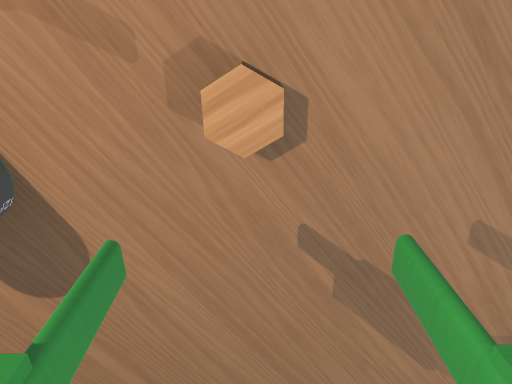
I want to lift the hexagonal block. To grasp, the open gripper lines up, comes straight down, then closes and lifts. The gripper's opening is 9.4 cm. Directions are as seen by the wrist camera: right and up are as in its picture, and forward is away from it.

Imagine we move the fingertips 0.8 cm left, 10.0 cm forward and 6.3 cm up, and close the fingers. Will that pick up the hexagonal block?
Yes

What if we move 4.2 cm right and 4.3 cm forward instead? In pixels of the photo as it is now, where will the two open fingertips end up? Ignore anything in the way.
[247, 241] and [446, 237]

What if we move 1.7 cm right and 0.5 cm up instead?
[172, 244] and [439, 239]
